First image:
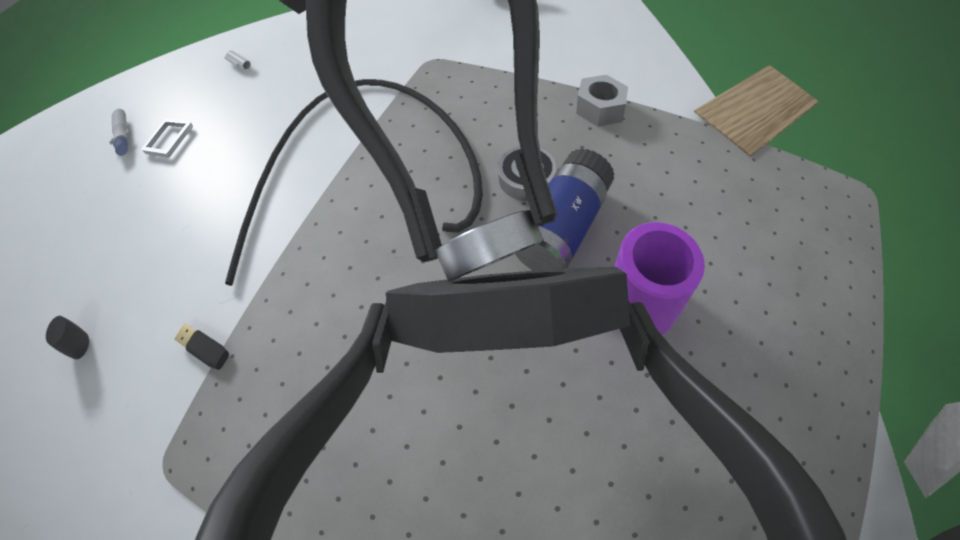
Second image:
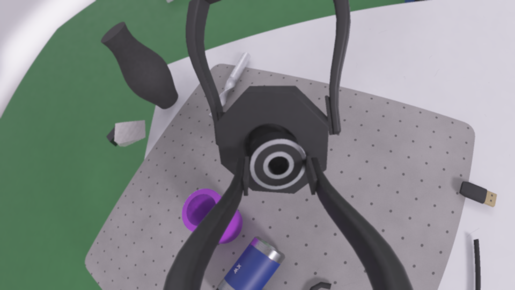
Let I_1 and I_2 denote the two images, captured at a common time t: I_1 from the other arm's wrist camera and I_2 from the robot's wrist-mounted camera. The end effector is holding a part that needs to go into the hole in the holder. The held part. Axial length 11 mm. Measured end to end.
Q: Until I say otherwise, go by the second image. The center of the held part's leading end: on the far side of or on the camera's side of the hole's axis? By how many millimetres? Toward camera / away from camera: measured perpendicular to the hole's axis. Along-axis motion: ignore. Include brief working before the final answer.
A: The second image: leading end at (275, 157), hole at (271, 150)
The first image: leading end at (496, 260), hole at (508, 277)
Let g be the gap along the axis, d the offset away from the second image's camera, and s the offset to the right in the second image
s ≈ 4.2 mm
In the second image it looks 3.1 mm out along the axis: 0.5 g + 0.87 d - 0.02 s = 3.1
In the first image it looks 6.0 mm out along the axis: 1.0 g + 0.05 d + 0.03 s = 6.0
Solving: g = 5.9 mm, d = 0.3 mm
Answer: 0.3 mm to the far side
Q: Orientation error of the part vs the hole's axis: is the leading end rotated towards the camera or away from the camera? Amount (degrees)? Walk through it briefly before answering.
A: Leading end at (275, 157)
10 mm back along its center line: (278, 165)
If it were straight, that would be at (273, 165)
The difference has a component of 1.5 px towards the camera
At about 1.4 px/mm, that's 1.5 / 1.4 = 1.1 mm
Its back end leans asin(1.1 / 10) = 6° that way, so its leading end points away from the camera
Answer: 6° away
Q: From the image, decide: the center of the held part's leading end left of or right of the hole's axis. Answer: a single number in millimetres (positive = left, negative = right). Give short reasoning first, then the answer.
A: Leading end at (275, 157), hole at (271, 150)
Gap along the axis ≈ 5.8 mm
Pushed straight in, it lands at (277, 152)
Its miss has a component of 6.5 px right
Scale that way ≈ 1.53 px/mm
Offset = 6.5 / 1.53 = 4.2 mm
Answer: -4.2
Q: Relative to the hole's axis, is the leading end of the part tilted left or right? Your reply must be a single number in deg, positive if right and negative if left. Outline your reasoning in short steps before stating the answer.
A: Leading end at (275, 157)
10 mm back along its center line: (278, 165)
If it were straight, that would be at (273, 165)
The difference has a component of 4.9 px right
At about 1.65 px/mm, that's 4.9 / 1.65 = 3.0 mm
Its back end leans asin(3.0 / 10) = 17° that way, so its leading end points left
Answer: -17
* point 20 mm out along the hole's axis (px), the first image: (503, 217)
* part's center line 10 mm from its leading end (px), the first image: (484, 233)
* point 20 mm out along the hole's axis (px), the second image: (265, 166)
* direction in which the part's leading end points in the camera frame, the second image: [-0.10, -0.44, 0.89]
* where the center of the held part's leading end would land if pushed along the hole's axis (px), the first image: (497, 278)
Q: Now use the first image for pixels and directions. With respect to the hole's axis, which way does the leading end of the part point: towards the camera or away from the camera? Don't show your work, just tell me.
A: towards
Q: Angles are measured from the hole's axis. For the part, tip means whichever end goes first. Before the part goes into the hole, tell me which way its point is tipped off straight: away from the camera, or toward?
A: Toward
